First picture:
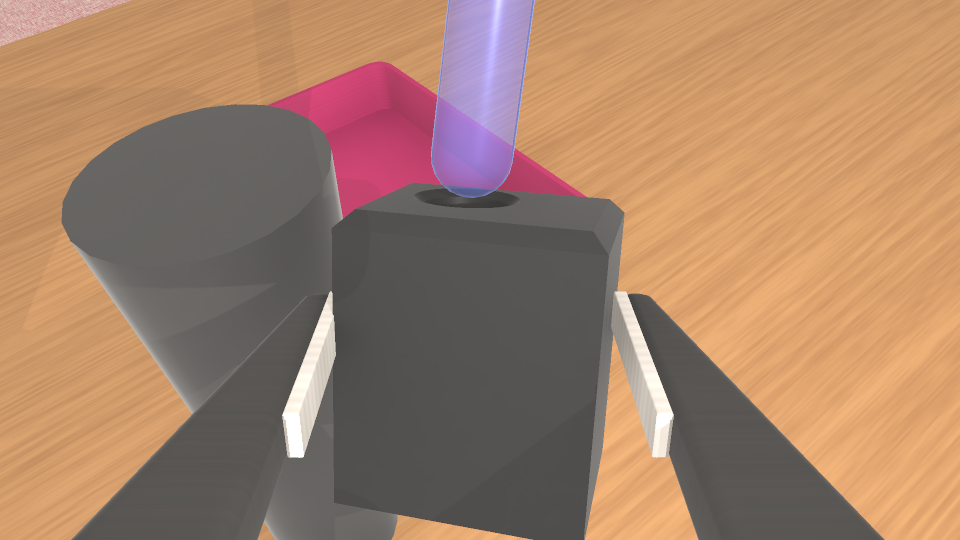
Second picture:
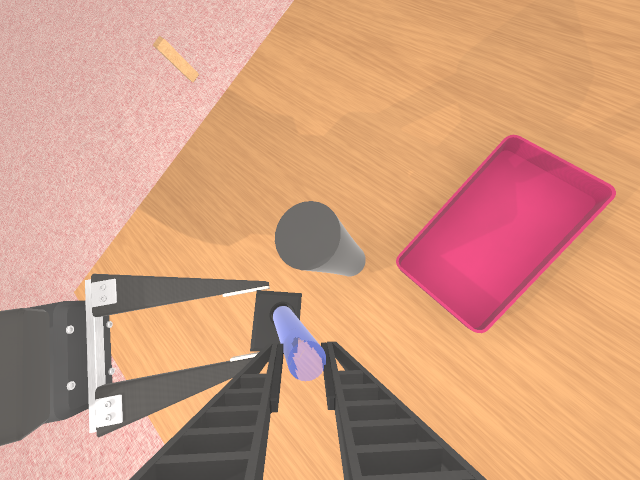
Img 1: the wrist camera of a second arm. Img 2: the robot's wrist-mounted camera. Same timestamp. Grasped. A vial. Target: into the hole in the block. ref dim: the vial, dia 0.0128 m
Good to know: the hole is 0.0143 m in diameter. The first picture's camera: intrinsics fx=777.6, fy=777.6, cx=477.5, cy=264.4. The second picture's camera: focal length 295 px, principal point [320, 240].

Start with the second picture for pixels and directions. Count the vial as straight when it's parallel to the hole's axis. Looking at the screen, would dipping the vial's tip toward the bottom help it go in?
Yes

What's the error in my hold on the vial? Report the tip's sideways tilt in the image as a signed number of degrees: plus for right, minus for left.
-2°

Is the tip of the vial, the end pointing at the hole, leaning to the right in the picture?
No

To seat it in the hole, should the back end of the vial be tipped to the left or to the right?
left
